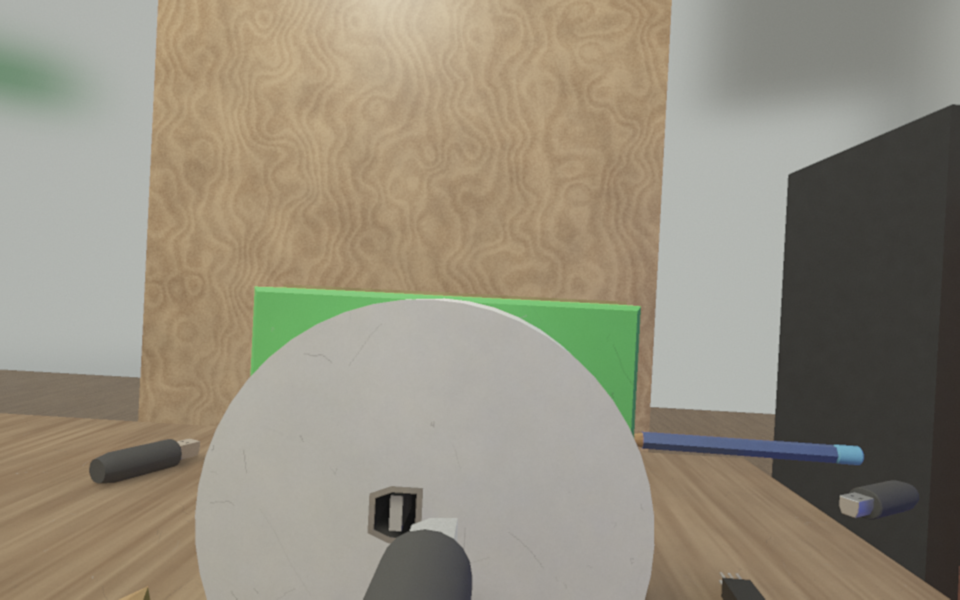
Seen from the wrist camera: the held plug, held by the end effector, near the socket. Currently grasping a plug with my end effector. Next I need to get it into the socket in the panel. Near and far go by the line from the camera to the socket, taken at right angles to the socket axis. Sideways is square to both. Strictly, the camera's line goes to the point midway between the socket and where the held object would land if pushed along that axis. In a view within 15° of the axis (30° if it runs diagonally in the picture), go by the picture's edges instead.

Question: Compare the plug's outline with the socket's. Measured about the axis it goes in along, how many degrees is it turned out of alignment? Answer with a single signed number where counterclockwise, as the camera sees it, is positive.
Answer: +2.9 degrees
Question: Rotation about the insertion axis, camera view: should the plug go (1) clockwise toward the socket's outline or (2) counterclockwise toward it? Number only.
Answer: 1
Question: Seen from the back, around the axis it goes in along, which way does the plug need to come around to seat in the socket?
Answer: Clockwise
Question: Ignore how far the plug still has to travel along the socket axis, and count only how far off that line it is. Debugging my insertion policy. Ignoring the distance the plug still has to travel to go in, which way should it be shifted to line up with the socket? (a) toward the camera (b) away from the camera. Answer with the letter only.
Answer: b
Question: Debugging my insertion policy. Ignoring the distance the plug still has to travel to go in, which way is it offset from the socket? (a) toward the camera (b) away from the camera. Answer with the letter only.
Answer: a
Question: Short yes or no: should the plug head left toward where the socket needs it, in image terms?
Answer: Yes
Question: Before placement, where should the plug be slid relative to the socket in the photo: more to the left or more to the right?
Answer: It should be slid more to the left.
